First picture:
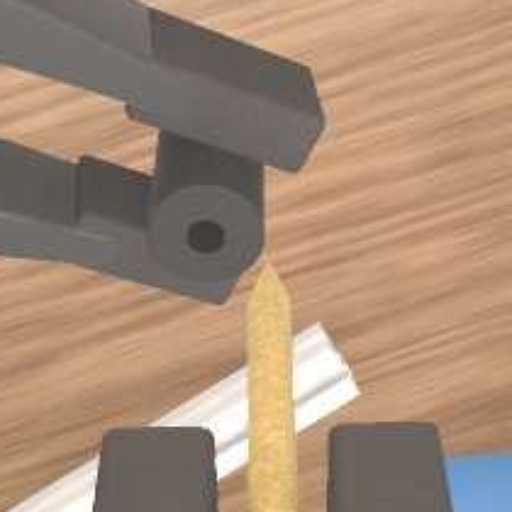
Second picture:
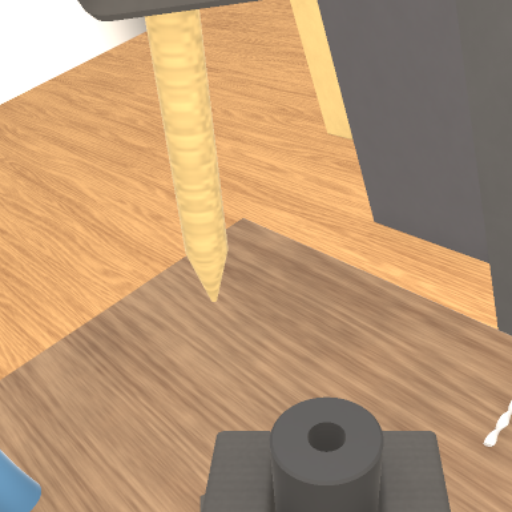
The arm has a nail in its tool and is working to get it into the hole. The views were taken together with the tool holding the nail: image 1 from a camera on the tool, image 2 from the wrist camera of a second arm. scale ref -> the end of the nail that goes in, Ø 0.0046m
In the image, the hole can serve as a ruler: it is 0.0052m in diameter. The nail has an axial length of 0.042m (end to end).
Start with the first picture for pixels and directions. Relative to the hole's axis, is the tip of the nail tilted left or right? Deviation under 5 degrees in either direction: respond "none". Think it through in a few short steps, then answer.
Tip at (268, 265)
30 mm back along its center line: (271, 456)
If it were straight, that would be at (271, 456)
The difference has a component of 0.0 px right
At about 10.86 px/mm, that's 0.0 / 10.86 = 0.0 mm
Its tail end leans asin(0.0 / 30) = 0° that way
Answer: none
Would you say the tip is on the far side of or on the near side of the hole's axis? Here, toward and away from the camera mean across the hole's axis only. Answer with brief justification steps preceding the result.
The first picture: tip at (268, 265), hole at (206, 237)
The second picture: tip at (214, 299), hole at (326, 436)
Let g be the gap along the axis, d the offset away from the first picture's camera, and s the offset to the right in the first picture
s ≈ 7.5 mm
In the first picture it looks 2.8 mm out along the axis: 0.57 g + 0.82 d - 0.03 s = 2.8
In the second picture it looks -13.0 mm across the axis (right is positive): 0.92 d - 0.4 s = -13.0
Solving: g = 20.9 mm, d = -10.9 mm
Answer: near side
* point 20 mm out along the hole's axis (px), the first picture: (200, 333)
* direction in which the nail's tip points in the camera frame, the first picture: [-0.04, -0.62, 0.79]
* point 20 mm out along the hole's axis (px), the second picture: (326, 323)
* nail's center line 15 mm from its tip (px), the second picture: (196, 181)
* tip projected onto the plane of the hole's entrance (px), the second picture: (231, 422)
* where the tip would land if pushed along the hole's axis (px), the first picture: (266, 166)
